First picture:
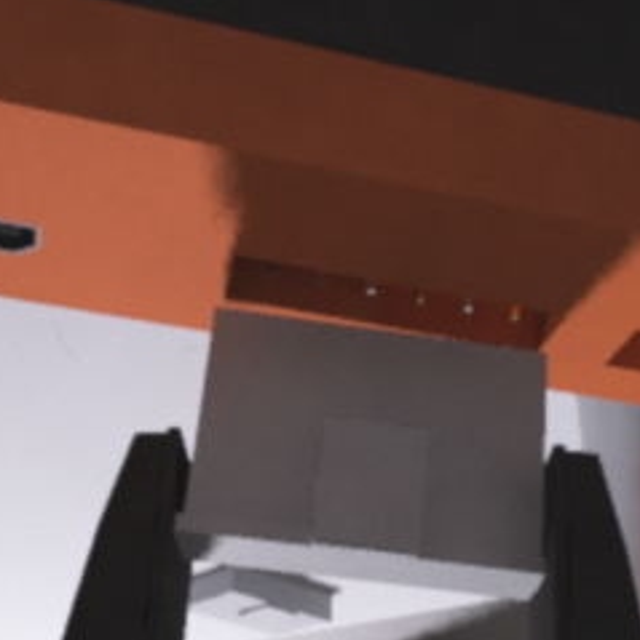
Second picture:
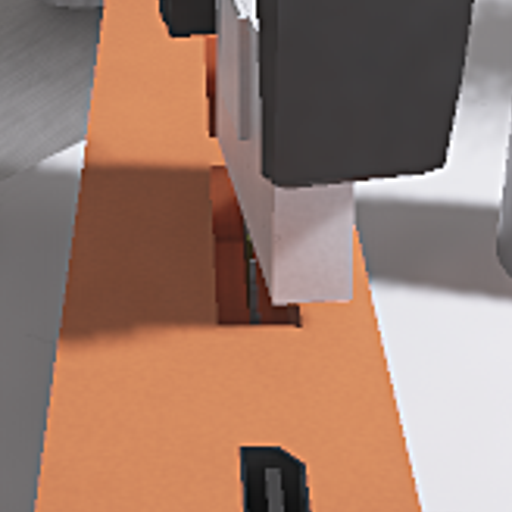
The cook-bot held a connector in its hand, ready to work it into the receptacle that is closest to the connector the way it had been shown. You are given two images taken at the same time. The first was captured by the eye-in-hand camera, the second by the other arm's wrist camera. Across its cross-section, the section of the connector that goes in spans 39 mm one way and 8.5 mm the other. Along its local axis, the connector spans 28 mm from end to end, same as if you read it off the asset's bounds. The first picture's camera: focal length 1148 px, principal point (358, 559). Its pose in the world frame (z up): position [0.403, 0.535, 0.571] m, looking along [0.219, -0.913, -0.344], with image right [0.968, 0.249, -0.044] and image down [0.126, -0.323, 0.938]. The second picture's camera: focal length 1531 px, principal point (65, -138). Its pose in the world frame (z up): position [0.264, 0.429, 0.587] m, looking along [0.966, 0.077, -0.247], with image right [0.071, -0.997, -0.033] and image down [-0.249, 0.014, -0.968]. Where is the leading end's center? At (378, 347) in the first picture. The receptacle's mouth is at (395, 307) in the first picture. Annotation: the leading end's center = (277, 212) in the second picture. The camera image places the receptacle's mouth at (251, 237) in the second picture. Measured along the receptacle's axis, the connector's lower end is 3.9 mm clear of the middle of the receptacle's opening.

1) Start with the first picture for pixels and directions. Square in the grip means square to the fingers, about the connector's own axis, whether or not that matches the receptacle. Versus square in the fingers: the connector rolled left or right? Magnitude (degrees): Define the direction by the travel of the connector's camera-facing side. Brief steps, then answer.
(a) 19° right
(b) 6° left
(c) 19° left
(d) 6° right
Across its leading end, its midline runs from (214, 324) to (538, 369)
Square in the fingers, that would run from (215, 334) to (542, 360)
So it's rolled about 6° right
So: d

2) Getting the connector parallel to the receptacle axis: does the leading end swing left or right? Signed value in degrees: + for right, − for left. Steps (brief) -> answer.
Leading end at (378, 347)
20 mm back along its center line: (365, 500)
If it were straight, that would be at (371, 501)
The difference has a component of 6.9 px left
At about 8.84 px/mm, that's 6.9 / 8.84 = 0.8 mm
Its back end leans asin(0.8 / 20) = 2° that way, so its leading end points right
So: -2

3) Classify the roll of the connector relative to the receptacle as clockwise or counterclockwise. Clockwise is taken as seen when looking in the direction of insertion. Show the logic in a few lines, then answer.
Across its leading end, its midline runs from (214, 324) to (538, 369)
Matched to the receptacle, that would run from (216, 313) to (531, 378)
So it's rolled about 7° counterclockwise
So: Counterclockwise

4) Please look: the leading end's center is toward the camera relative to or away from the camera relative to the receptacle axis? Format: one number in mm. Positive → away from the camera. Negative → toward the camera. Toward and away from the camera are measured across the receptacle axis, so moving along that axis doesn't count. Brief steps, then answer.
The first picture: leading end at (378, 347), receptacle at (395, 307)
The second picture: leading end at (277, 212), receptacle at (251, 237)
Let g be the gap along the axis, d the offset away from the first picture's camera, and s the offset to the right in the first picture
s ≈ -1.8 mm
In the first picture it looks 4.7 mm out along the axis: 0.84 g + 0.54 d = 4.7
In the second picture it looks 3.2 mm across the axis (right is positive): 0.96 d - 0.29 s = 3.2
Solving: g = 3.8 mm, d = 2.8 mm
So: 2.8
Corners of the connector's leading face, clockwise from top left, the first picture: (215, 305), (548, 351), (529, 385), (214, 343)
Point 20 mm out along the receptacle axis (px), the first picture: (389, 460)
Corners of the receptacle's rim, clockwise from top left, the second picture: (209, 165), (278, 165), (302, 327), (217, 326)
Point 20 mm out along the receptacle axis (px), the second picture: (250, 83)
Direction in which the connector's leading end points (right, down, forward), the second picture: [0.03, 0.96, 0.29]
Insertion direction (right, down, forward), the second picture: [0.03, 0.97, 0.25]
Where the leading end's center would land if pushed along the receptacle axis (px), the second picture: (277, 242)
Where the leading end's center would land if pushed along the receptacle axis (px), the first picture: (379, 319)

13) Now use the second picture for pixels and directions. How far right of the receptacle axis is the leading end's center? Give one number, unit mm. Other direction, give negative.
3.2

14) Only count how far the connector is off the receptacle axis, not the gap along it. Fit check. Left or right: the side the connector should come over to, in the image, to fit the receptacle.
Left
